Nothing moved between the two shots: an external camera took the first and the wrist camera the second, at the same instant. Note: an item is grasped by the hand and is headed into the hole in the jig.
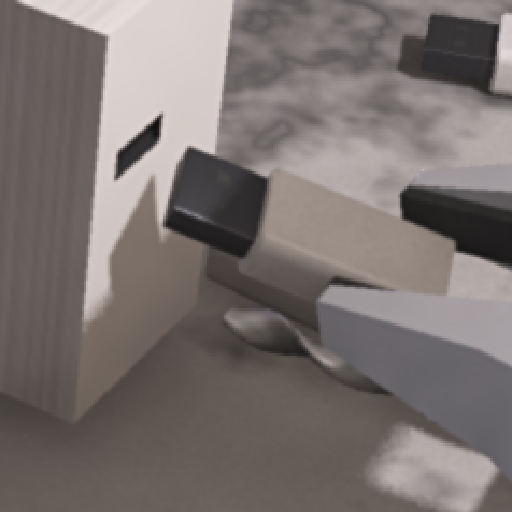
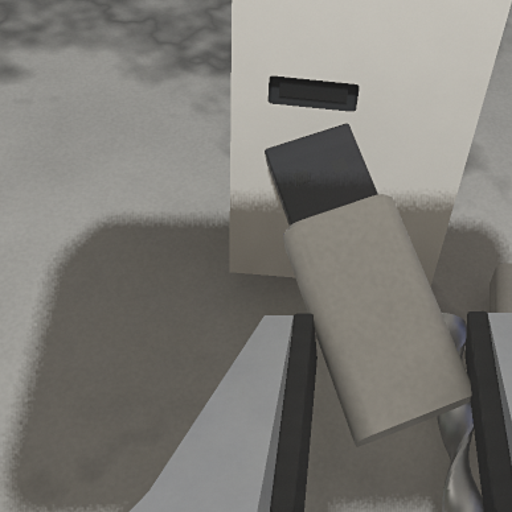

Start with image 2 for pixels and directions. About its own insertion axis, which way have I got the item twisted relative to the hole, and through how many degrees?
Counterclockwise, through 9 degrees.

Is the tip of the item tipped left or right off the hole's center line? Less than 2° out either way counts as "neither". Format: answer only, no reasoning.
left

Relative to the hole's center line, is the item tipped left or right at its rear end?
right

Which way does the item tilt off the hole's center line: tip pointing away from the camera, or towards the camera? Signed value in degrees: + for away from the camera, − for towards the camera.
-20

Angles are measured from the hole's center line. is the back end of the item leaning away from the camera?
yes

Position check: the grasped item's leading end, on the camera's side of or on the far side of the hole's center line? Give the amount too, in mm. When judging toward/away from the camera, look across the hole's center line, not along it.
far side, 3.6 mm

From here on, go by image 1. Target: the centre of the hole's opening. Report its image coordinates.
[138, 146]

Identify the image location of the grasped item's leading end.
[175, 185]

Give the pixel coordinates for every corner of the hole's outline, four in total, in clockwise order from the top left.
[116, 152], [163, 110], [160, 141], [113, 183]

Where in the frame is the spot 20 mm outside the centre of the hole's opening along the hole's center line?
[269, 198]

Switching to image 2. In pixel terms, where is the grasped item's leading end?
[307, 142]

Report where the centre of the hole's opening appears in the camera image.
[313, 94]

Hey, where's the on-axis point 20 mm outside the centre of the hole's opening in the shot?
[304, 196]

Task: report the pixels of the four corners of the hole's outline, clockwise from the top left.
[269, 75], [359, 84], [355, 112], [267, 103]

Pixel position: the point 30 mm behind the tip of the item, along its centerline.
[387, 348]

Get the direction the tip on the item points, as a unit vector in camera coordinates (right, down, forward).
[-0.36, -0.85, 0.38]

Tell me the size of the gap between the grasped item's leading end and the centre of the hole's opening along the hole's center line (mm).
6.2 mm

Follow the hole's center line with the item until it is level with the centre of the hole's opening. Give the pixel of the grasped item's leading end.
[309, 113]

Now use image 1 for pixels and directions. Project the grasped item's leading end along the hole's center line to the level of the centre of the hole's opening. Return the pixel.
[135, 169]
